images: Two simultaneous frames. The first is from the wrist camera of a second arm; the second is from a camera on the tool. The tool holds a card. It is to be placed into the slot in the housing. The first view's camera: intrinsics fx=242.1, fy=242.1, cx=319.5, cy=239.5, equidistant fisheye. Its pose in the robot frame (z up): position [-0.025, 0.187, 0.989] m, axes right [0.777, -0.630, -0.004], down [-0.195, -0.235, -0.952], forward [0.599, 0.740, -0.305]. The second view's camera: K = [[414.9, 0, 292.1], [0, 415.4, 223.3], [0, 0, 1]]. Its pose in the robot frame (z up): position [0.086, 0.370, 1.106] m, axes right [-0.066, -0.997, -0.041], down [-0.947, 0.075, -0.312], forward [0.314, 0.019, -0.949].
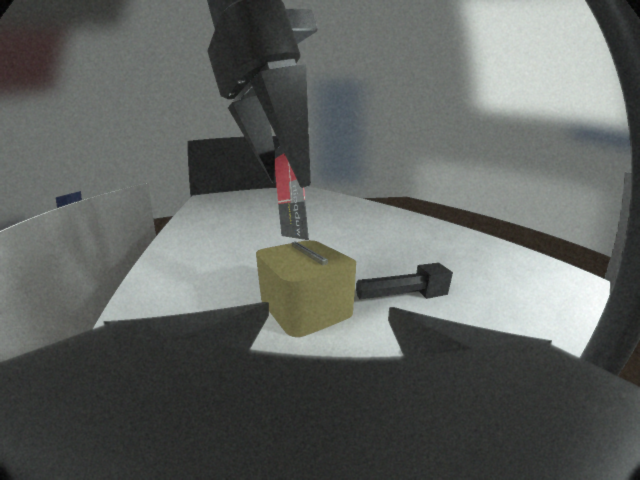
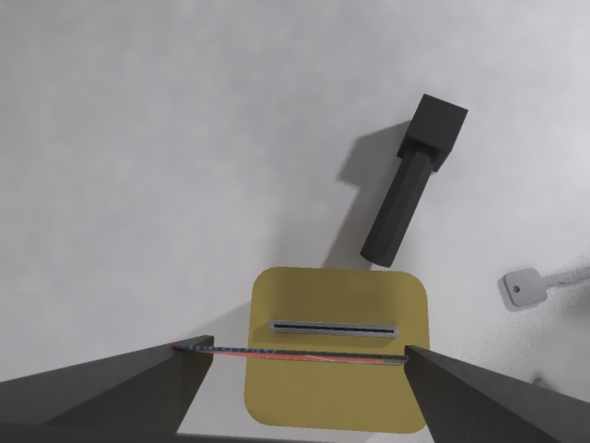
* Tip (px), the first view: (293, 237)
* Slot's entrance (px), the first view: (307, 249)
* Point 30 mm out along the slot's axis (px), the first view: (307, 218)
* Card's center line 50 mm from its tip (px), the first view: (288, 181)
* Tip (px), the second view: (333, 361)
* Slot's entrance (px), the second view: (333, 328)
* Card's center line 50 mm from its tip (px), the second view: (311, 357)
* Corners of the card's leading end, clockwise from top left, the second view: (273, 357), (398, 363), (398, 365), (273, 359)
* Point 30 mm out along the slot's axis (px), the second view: (337, 323)
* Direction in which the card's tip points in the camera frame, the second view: [0.22, 0.33, 0.92]
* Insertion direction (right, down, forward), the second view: [0.04, 0.31, 0.95]
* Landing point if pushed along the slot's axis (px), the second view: (332, 361)
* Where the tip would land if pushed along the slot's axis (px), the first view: (294, 252)

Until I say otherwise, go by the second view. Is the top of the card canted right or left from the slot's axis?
Left

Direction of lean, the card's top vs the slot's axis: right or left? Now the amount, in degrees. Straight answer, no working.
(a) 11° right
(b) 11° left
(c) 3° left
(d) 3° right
b

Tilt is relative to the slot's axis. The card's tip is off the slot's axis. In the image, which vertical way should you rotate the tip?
Up

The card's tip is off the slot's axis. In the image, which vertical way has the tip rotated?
Down

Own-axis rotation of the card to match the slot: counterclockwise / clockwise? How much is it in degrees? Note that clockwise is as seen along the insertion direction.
0°

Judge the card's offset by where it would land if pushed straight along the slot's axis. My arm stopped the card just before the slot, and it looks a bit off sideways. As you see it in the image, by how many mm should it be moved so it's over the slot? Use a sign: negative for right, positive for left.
-0.9 mm

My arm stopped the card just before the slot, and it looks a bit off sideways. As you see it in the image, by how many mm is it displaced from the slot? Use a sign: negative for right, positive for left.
+0.9 mm

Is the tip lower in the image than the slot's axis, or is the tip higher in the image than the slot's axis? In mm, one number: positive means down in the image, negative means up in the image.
14.1
